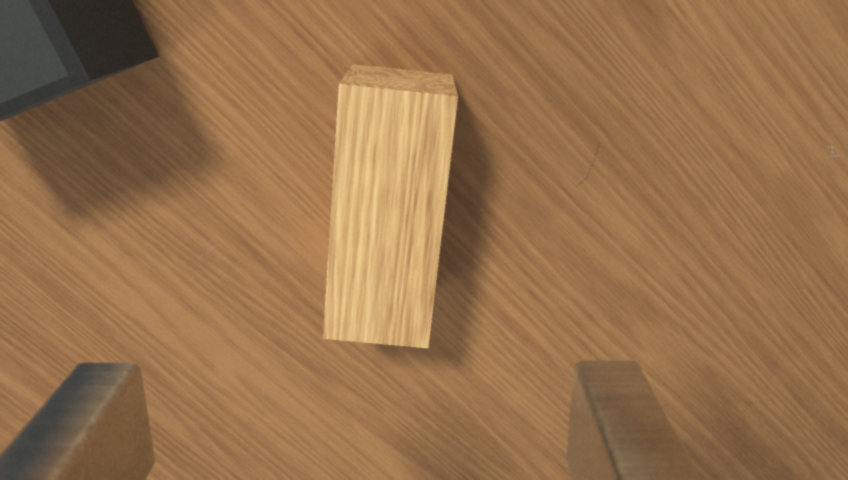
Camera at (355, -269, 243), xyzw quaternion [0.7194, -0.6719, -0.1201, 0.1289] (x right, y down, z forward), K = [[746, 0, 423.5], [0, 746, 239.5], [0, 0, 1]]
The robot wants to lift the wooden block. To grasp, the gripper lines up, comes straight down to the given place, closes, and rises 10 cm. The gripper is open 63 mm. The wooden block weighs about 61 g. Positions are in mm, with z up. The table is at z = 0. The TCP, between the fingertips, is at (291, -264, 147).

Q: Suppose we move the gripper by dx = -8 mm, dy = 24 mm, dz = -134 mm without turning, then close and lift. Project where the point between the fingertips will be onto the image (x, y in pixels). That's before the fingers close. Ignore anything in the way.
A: (318, 196)

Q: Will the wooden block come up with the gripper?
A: No.

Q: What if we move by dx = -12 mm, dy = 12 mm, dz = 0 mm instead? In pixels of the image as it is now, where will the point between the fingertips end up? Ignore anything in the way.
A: (281, 476)

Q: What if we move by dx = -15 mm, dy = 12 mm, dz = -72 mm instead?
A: (333, 299)

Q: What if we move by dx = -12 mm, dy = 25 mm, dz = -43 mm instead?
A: (255, 340)

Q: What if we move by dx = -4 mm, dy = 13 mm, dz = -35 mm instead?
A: (304, 325)
